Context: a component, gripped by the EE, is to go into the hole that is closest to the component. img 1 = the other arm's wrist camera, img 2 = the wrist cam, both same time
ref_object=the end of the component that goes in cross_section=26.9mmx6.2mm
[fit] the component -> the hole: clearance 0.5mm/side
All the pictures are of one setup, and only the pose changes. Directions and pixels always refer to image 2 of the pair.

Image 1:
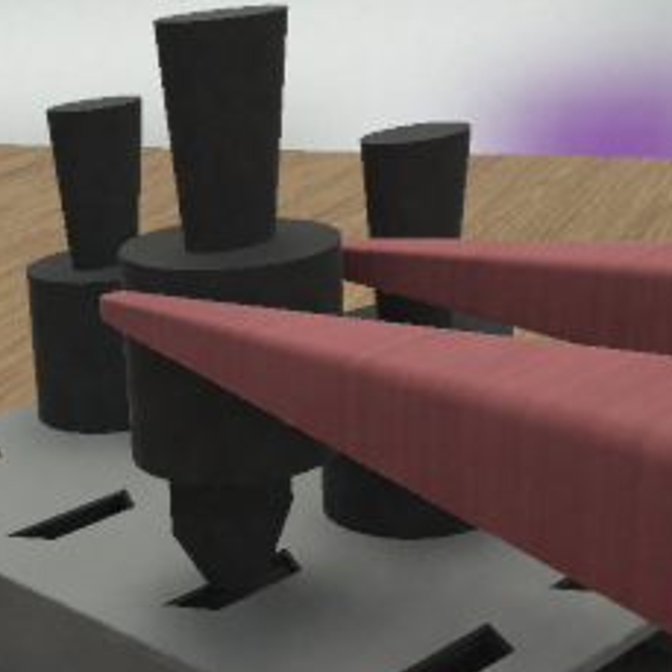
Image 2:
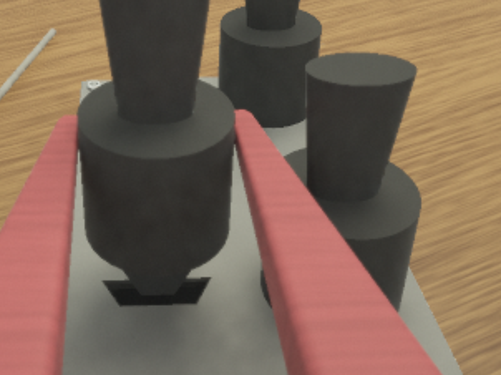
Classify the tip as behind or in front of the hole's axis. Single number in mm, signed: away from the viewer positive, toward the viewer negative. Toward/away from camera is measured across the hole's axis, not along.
0
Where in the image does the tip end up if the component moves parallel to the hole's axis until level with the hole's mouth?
(157, 291)

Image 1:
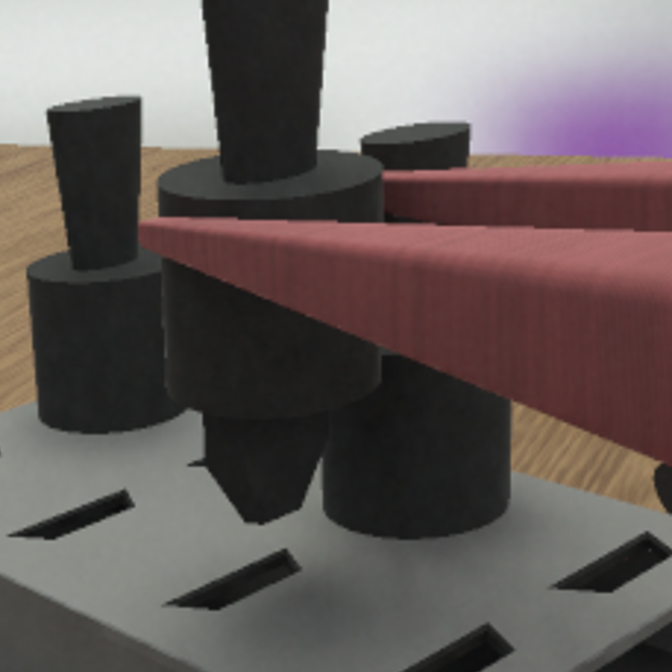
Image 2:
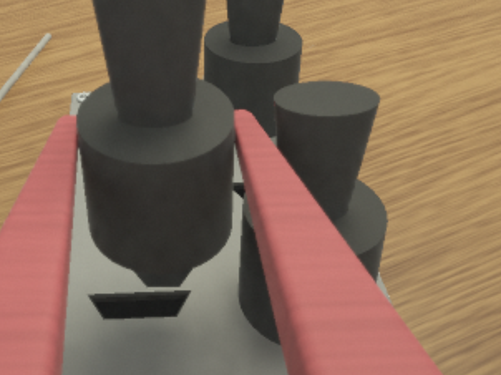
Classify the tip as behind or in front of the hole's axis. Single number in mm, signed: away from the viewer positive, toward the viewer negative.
-2
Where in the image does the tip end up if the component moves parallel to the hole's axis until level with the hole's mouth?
(163, 309)

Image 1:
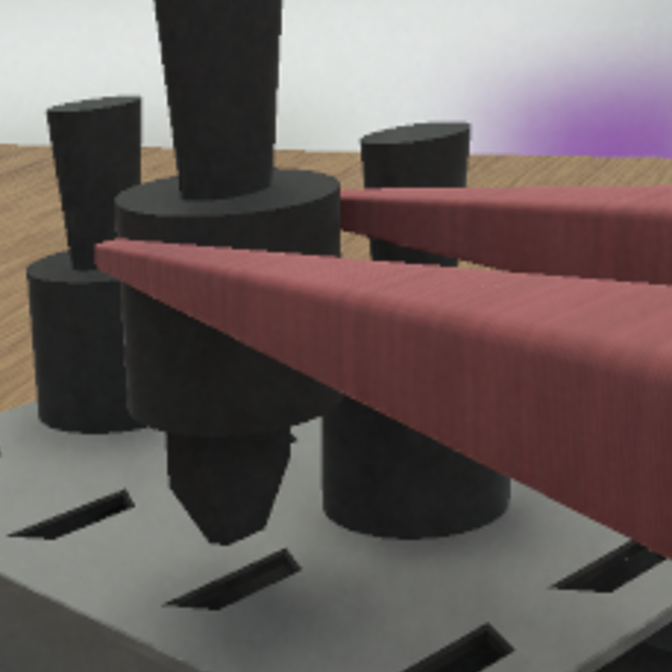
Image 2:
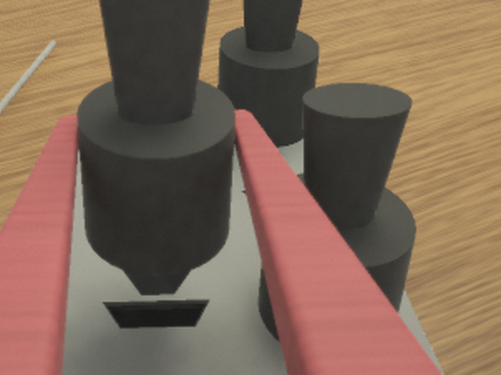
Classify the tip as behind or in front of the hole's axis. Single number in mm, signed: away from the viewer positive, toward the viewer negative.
0
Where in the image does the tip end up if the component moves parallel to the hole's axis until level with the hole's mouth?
(157, 313)
